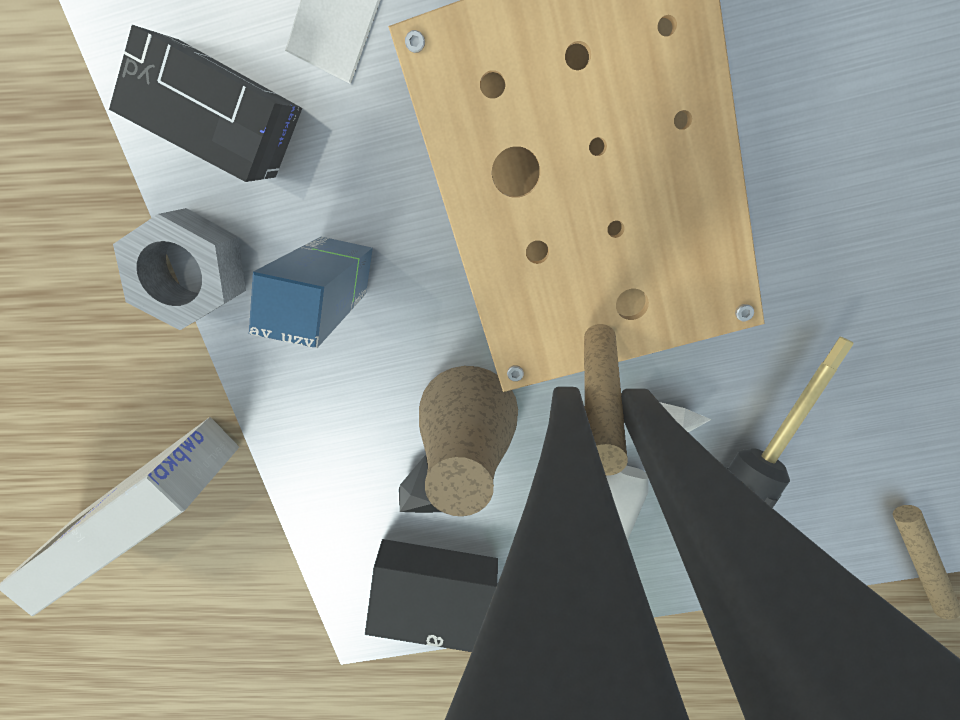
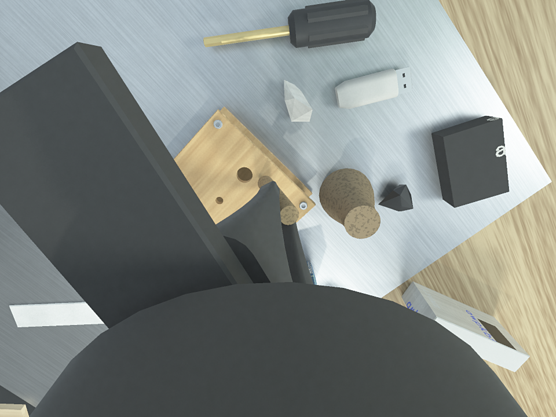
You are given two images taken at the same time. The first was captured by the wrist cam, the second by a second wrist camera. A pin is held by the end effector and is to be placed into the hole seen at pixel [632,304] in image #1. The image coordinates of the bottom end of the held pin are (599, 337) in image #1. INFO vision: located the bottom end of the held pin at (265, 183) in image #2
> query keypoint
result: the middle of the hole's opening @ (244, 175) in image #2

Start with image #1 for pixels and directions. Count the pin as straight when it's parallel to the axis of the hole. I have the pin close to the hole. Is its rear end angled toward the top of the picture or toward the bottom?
Bottom
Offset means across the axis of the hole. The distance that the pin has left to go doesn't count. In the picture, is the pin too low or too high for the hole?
It's too low in the picture.
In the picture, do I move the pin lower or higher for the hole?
Move it higher in the picture.
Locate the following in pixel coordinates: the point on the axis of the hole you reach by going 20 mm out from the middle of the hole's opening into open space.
(648, 324)
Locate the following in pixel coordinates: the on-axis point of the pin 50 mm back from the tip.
(605, 451)
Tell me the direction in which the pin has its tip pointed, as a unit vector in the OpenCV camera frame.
[0.15, -0.54, 0.83]
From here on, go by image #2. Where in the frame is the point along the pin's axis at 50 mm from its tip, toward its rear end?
(287, 213)
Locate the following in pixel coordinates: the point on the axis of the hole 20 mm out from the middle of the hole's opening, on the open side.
(240, 184)
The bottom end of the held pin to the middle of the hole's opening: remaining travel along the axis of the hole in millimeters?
3.8 mm
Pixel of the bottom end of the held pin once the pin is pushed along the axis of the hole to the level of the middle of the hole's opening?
(265, 181)
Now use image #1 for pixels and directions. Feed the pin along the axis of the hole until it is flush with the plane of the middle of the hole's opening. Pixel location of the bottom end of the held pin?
(597, 333)
